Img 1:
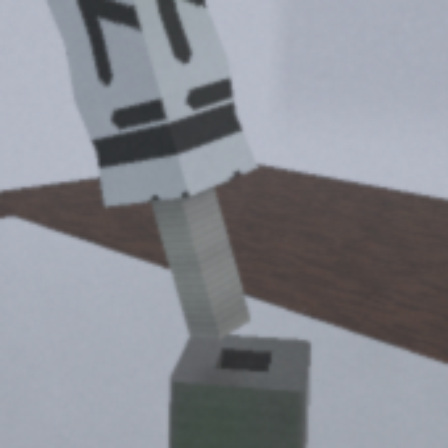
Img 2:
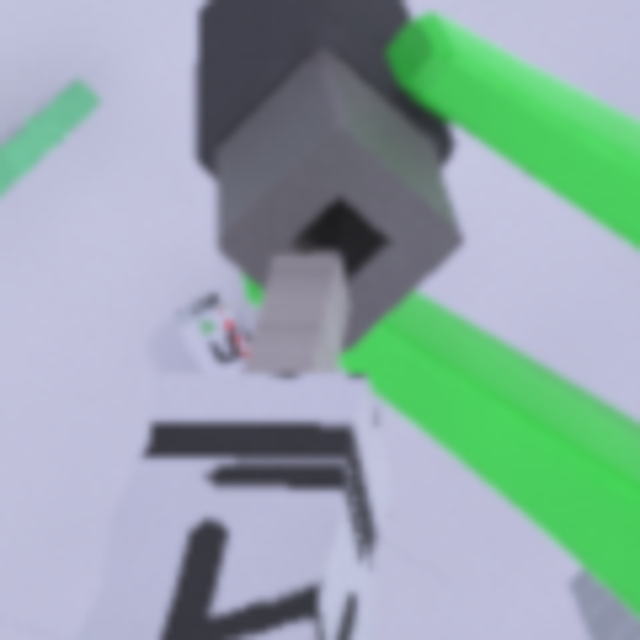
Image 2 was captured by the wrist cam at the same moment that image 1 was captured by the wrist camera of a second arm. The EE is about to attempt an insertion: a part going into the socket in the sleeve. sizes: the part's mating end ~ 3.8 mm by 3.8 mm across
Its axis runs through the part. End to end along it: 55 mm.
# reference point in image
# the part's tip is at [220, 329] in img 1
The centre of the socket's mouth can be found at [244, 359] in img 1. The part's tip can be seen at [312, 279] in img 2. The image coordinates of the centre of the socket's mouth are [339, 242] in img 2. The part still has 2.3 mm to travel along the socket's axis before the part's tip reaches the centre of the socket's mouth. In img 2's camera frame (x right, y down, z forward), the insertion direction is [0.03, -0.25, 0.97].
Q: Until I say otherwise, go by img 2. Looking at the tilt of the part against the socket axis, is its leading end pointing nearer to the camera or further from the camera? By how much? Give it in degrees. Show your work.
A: Leading end at [312, 279]
20 mm back along its center line: [249, 540]
If it were straight, that would be at [336, 474]
The difference has a component of 65.4 px further from the camera
At about 18.2 px/mm, that's 65.4 / 18.2 = 3.6 mm
Its rear end leans asin(3.6 / 20) = 10° that way, so its leading end points nearer to the camera
Answer: nearer, 10 deg
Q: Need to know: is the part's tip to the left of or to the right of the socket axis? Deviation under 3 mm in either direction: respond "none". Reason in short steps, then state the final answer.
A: Leading end at [312, 279], socket at [339, 242]
Gap along the axis ≈ 2.3 mm
Pushed straight in, it lands at [309, 261]
Its miss has a component of 32.3 px to the left
Scale that way ≈ 16.61 px/mm
Offset = 32.3 / 16.61 = 1.9 mm
Answer: none
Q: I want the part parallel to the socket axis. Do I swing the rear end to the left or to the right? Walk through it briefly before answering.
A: Leading end at [312, 279]
20 mm back along its center line: [249, 540]
If it were straight, that would be at [336, 474]
The difference has a component of 96.2 px to the left
At about 20.64 px/mm, that's 96.2 / 20.64 = 4.7 mm
Its rear end leans asin(4.7 / 20) = 14° that way, so its leading end points to the right
Answer: right
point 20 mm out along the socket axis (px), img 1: [250, 125]
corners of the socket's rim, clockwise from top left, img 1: [222, 348], [272, 351], [267, 371], [214, 367]
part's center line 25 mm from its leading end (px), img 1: [140, 46]
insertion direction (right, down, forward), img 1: [-0.02, 0.99, 0.10]
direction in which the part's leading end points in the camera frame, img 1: [0.27, 0.96, 0.05]
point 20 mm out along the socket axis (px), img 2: [369, 425]
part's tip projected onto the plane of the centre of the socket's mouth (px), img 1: [220, 355]
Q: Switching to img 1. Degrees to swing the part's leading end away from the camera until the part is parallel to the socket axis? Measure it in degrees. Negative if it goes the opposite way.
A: 2
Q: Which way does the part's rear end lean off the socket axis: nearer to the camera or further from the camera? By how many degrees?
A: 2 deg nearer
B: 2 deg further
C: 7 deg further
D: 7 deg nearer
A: B
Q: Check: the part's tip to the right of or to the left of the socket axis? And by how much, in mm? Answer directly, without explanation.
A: left, 2.1 mm
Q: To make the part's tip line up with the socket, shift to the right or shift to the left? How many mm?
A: right, 2.1 mm
